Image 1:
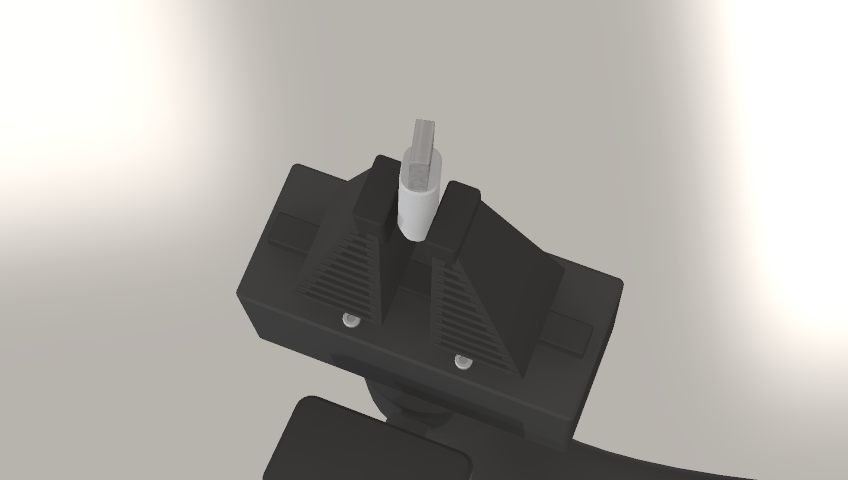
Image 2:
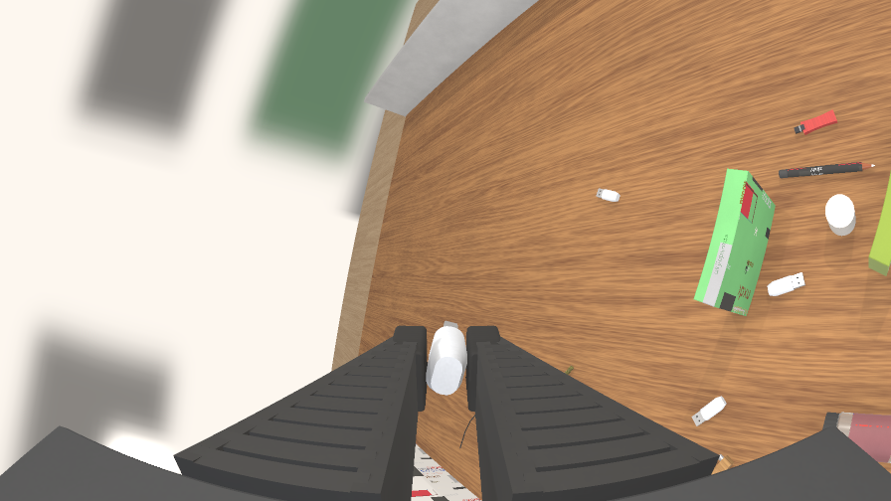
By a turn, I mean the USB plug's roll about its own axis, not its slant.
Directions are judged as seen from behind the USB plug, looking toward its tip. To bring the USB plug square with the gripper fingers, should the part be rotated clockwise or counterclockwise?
counterclockwise
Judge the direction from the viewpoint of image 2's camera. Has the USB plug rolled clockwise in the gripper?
yes
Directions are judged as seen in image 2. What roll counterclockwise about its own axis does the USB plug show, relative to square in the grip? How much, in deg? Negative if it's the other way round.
-14.5
